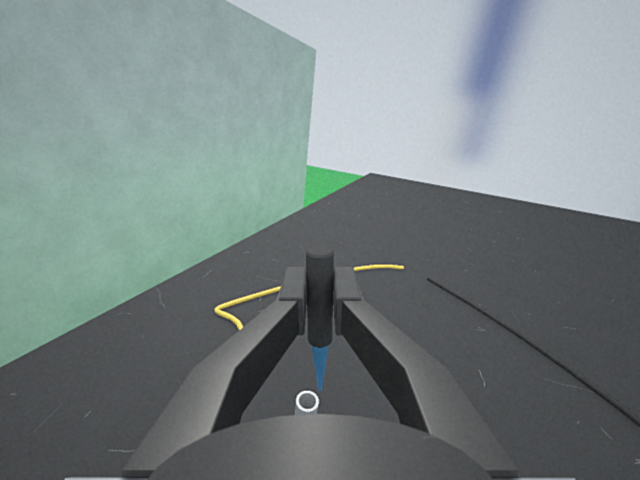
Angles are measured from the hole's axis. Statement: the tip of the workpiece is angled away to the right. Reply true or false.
true
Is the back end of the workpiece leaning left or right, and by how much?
Left, 6°
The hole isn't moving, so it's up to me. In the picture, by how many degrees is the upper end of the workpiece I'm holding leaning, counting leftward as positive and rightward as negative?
6°
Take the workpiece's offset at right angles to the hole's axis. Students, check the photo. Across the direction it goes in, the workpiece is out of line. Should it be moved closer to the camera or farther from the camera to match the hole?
Closer
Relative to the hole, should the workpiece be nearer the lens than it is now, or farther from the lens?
Nearer
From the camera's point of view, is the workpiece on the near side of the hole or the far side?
The far side.
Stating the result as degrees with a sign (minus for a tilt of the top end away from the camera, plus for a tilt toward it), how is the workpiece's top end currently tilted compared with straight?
-2°
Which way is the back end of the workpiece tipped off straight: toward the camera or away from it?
The back end is tipped away from the camera.
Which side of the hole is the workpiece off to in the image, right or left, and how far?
Right, 6.5 mm
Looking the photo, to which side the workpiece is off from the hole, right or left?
Right
